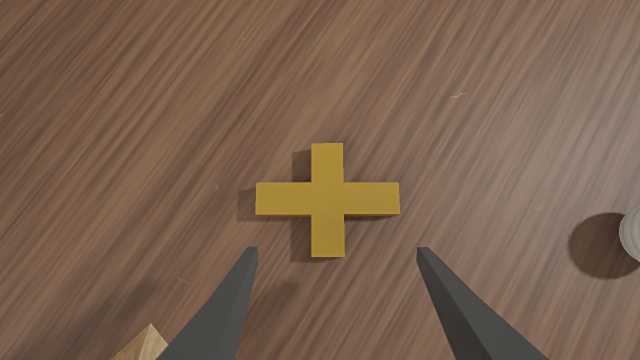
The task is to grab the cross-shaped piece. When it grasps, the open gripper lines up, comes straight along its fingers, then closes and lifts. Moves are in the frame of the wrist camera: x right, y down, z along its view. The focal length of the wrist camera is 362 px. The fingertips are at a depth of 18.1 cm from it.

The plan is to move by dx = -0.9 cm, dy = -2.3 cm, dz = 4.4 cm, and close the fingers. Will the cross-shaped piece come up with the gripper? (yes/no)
no

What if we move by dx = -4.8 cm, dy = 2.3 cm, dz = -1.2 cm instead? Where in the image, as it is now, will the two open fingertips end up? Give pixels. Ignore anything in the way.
[150, 308] and [320, 308]

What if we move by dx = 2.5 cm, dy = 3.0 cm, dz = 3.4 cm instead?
[310, 293] and [444, 293]

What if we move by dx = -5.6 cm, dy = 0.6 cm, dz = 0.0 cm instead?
[146, 264] and [305, 264]

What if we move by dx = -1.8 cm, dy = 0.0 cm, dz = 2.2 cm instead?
[233, 245] and [374, 245]
